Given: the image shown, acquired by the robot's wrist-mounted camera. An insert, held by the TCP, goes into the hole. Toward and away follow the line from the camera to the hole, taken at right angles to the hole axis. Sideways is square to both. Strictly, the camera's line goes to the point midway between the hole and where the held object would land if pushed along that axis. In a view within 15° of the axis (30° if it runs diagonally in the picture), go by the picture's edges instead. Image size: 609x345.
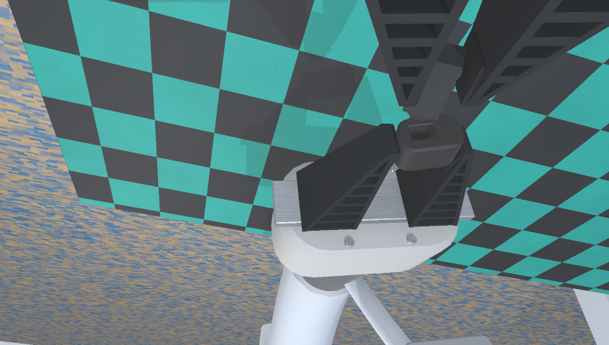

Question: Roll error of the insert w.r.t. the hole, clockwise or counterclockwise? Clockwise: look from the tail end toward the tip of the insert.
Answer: Clockwise
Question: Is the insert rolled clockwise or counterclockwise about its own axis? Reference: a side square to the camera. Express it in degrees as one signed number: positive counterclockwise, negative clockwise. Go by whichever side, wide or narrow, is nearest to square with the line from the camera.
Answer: 7
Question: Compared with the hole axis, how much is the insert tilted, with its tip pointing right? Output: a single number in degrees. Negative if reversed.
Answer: -3
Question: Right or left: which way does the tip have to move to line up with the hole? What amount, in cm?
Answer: 0.3 cm right
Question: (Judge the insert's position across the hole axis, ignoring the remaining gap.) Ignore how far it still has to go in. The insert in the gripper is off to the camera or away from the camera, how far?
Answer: To the camera, 3 mm.
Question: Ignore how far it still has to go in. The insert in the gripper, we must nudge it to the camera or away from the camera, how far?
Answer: Away from the camera, 3 mm.
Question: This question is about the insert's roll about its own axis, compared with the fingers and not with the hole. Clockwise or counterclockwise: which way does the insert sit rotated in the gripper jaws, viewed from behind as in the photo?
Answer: Clockwise
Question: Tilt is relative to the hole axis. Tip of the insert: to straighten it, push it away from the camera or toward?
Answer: Away
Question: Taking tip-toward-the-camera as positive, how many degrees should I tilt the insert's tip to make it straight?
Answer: -4 degrees
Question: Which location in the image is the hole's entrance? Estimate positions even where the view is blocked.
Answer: (422, 131)
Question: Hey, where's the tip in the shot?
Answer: (417, 117)
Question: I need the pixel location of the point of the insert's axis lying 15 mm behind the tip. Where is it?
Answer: (430, 87)
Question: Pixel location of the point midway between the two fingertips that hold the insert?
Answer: (434, 88)
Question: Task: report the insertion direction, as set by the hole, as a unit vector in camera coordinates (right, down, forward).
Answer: [0.07, 0.46, 0.89]
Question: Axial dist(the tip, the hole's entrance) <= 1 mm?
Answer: No
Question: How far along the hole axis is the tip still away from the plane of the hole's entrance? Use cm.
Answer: 1.1 cm
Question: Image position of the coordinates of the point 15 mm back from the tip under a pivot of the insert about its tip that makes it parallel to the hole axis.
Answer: (427, 89)
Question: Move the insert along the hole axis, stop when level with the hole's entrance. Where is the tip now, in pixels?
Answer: (411, 134)
